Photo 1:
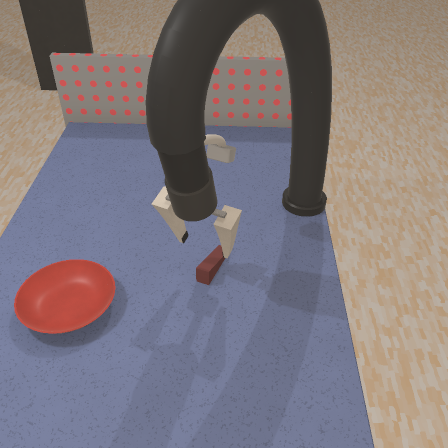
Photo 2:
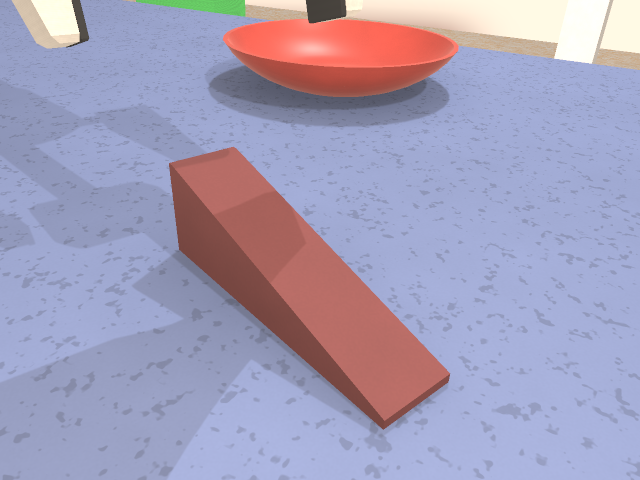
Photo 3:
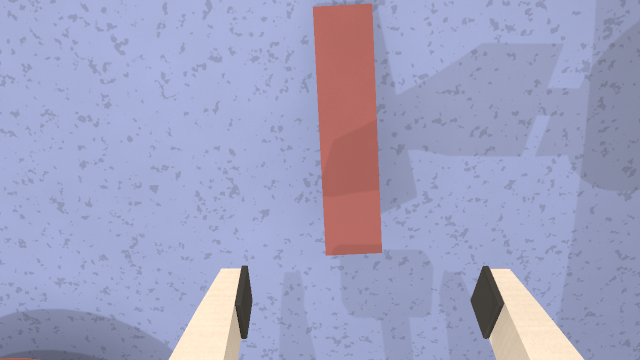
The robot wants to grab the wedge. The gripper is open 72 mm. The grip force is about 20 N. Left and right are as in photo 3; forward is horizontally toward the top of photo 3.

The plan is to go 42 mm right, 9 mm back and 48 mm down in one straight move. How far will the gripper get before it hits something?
About 52 mm
